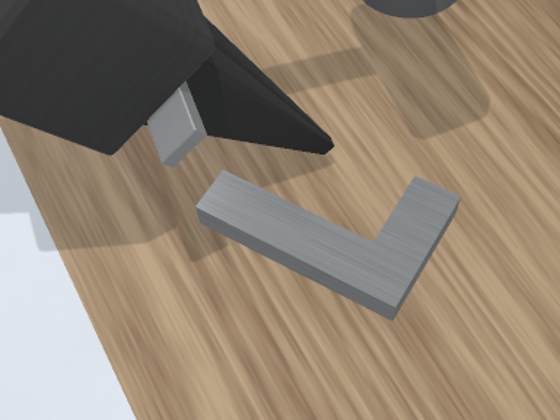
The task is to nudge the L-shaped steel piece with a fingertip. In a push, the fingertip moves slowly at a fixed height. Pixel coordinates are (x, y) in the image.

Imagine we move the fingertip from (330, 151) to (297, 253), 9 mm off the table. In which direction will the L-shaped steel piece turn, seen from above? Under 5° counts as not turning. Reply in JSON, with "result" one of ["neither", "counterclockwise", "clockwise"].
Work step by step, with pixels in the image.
In the image, it goes mostly down.
The center of mass is at (337, 238).
The push's line passes left of the center of mass.
Pushing down, left of the center of mass, turns it counterclockwise.
Answer: {"result": "counterclockwise"}
